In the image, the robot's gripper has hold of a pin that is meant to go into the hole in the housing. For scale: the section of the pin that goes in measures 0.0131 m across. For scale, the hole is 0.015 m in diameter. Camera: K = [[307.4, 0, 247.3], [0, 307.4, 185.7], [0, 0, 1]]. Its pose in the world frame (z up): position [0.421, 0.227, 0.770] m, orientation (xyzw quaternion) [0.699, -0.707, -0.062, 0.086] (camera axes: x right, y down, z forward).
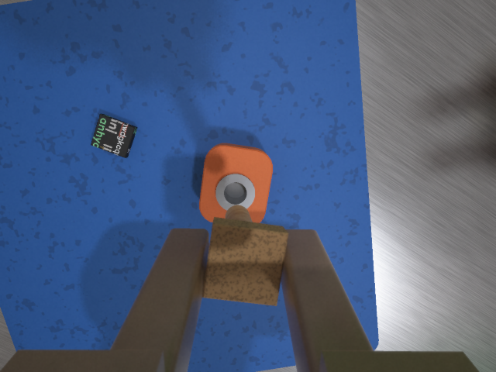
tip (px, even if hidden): [237, 216]
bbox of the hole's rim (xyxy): [224, 182, 246, 204]
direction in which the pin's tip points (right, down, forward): [-0.06, -0.09, 0.99]

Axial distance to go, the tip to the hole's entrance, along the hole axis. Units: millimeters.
Unclear when looking along the axis: about 33 to 54 mm. A look from the side would help.
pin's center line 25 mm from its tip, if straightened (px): [237, 233]
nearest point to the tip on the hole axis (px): [235, 209]

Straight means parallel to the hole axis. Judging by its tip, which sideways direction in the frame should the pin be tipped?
Right

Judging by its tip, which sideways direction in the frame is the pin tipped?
Left

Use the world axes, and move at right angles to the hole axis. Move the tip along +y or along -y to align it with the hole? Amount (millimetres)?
1.2 mm +y

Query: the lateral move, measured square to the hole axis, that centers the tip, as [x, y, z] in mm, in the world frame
[4.0, 1.2, 0.0]

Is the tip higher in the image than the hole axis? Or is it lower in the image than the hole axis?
lower

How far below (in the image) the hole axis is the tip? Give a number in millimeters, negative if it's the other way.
4.0

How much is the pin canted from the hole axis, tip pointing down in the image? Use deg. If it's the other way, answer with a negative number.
7

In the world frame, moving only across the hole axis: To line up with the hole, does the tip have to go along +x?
yes

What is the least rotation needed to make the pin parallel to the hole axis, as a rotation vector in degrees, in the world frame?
[-2, -7, 0]

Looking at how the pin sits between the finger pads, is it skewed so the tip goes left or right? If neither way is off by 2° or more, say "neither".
left
